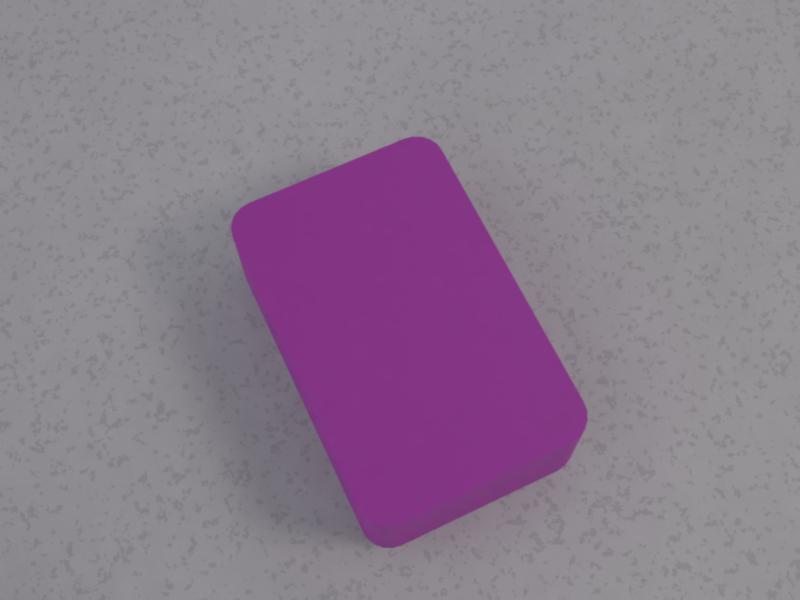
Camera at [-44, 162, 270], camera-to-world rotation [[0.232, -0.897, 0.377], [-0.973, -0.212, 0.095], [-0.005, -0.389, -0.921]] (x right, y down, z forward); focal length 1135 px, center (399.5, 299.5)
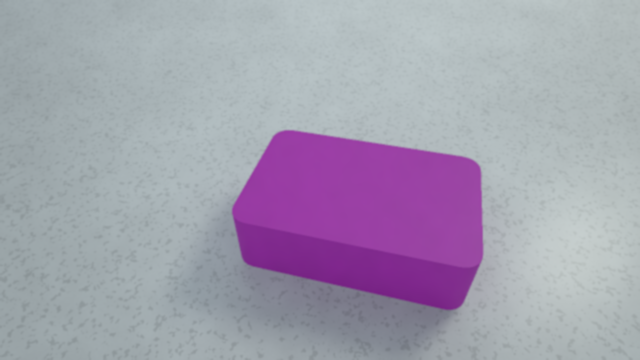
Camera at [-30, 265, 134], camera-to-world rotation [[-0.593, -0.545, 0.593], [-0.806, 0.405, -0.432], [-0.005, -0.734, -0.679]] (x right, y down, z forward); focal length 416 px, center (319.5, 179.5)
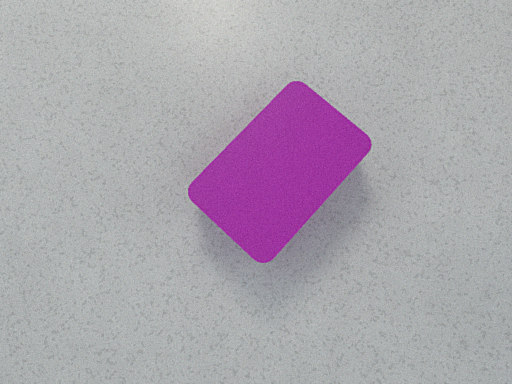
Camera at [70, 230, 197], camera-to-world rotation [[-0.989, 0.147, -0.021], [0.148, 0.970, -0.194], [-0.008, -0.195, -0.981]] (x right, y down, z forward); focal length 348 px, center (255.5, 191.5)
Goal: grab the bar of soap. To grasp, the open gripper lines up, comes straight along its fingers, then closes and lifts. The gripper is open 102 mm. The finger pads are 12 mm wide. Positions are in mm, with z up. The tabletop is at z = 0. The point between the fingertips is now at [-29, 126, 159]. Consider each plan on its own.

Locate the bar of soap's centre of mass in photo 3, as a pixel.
[279, 173]

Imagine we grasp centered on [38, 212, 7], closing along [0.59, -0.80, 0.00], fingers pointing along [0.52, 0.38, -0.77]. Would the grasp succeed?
No.

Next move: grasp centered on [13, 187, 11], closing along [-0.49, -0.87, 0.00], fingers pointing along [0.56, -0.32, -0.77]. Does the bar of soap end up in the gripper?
No.

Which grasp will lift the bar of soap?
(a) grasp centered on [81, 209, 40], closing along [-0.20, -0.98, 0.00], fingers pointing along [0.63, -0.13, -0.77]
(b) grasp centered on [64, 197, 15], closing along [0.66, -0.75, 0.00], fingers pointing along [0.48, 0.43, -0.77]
(b)

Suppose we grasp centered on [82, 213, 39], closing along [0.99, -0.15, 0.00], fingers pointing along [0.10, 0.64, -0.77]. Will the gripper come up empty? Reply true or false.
true

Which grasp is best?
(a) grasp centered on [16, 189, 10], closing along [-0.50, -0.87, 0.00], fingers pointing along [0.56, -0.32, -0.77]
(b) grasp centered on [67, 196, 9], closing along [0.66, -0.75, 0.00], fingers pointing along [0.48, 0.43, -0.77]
(b)

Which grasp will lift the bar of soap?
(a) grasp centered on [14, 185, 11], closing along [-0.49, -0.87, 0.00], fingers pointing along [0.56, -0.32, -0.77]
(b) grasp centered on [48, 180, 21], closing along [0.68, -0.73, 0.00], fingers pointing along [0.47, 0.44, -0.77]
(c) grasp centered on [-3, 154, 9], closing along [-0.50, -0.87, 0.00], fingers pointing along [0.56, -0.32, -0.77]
(b)

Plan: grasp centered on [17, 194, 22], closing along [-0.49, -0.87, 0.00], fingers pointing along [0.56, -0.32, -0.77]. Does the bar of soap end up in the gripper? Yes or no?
No

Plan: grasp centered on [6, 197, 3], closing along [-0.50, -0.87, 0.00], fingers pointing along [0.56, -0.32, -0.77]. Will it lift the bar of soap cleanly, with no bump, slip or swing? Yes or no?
No
